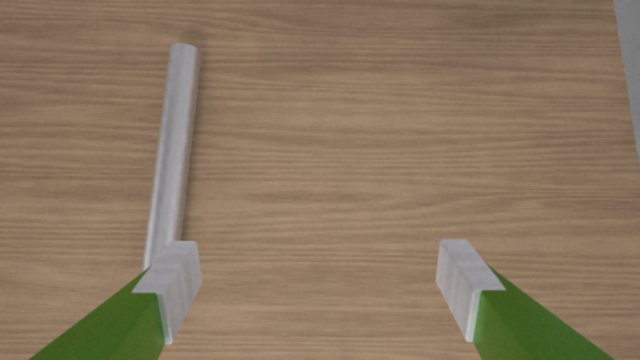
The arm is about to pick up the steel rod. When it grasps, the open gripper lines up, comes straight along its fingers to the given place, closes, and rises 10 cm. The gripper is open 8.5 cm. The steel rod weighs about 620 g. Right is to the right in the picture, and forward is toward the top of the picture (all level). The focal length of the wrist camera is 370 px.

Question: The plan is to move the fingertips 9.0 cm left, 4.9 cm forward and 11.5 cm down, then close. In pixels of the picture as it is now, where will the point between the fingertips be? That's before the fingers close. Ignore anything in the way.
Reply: (188, 185)

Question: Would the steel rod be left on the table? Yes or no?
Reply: No

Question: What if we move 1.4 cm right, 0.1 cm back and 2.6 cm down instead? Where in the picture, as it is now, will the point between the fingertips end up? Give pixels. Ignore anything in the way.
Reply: (351, 263)

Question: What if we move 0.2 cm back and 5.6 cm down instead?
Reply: (318, 263)

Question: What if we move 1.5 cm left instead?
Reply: (277, 262)

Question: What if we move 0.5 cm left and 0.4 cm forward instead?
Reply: (304, 250)
